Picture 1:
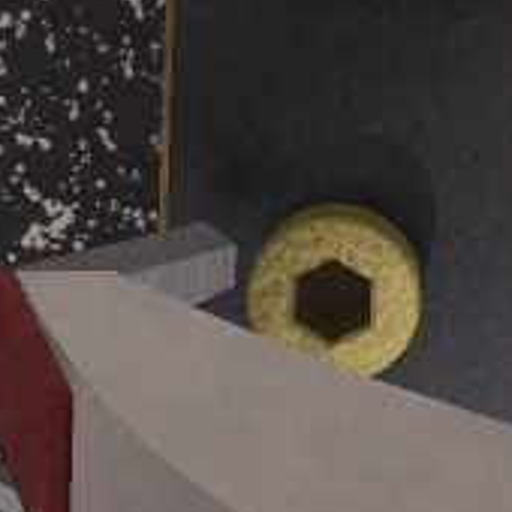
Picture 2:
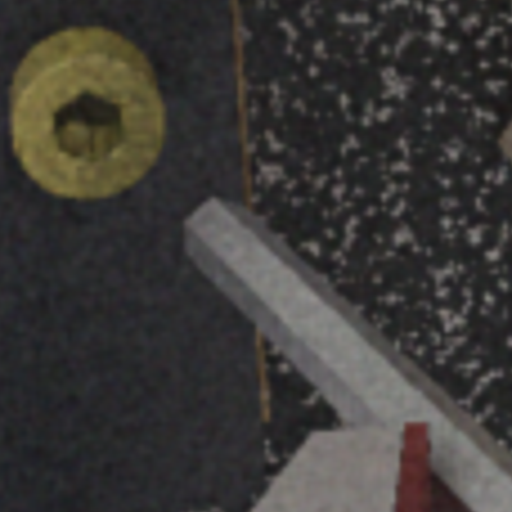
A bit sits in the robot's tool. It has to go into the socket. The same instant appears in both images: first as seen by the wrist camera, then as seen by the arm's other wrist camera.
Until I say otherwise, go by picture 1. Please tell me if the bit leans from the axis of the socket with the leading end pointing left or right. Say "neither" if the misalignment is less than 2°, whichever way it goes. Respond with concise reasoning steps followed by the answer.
Leading end at [203, 261]
10 mm back along its center line: [156, 274]
If it were straight, that would be at [191, 281]
The difference has a component of 35.4 px left
At about 12.73 px/mm, that's 35.4 / 12.73 = 2.8 mm
Its rear end leans asin(2.8 / 10) = 16° that way, so its leading end points right
Final answer: right
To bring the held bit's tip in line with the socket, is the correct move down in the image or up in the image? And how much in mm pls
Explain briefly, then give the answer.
Leading end at [203, 261], socket at [332, 301]
Gap along the axis ≈ 14.6 mm
Pushed straight in, it lands at [219, 235]
Its miss has a component of 60.7 px up in the image
Scale that way ≈ 11.11 px/mm
Offset = 60.7 / 11.11 = 5.5 mm
Final answer: down, 5.5 mm
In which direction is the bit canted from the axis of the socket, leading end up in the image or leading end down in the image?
down
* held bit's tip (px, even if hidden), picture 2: [213, 228]
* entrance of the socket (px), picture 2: [89, 130]
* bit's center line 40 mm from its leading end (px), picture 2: [426, 436]
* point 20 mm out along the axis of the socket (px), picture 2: [102, 212]
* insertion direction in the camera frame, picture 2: [-0.27, -0.55, 0.79]
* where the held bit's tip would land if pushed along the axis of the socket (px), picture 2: [195, 167]
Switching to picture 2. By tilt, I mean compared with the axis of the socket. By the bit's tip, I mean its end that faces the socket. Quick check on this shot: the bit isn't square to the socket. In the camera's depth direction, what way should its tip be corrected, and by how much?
Away from the camera, 4°
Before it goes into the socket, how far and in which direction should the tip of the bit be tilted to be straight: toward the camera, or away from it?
4° away from the camera
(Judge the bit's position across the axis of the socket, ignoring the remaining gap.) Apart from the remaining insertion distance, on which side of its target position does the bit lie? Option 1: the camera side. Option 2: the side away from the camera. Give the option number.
2
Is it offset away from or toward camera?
Away
